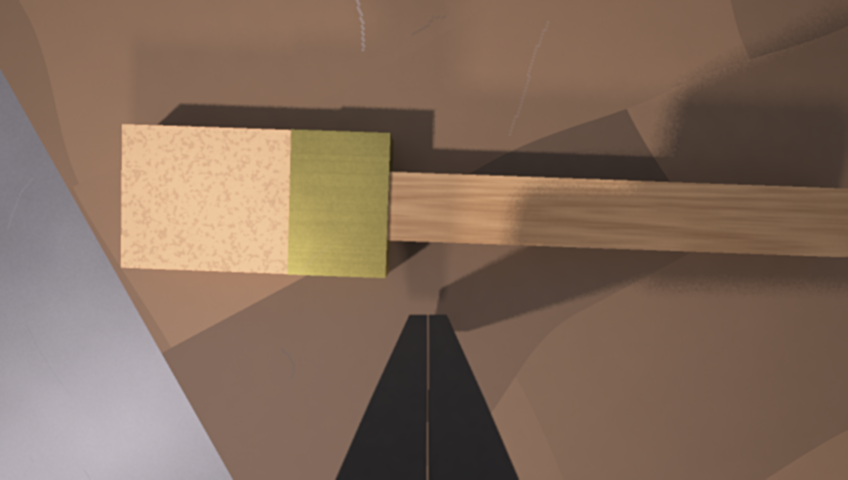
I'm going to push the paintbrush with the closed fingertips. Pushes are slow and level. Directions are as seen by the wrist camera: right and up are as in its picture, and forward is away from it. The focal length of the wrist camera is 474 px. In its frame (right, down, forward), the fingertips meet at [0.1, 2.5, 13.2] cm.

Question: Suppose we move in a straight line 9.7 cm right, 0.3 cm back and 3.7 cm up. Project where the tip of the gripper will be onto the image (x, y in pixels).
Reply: [785, 196]

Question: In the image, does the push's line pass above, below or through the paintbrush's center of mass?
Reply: Below it

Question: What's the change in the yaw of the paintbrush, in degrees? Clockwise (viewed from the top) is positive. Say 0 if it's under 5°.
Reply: -9
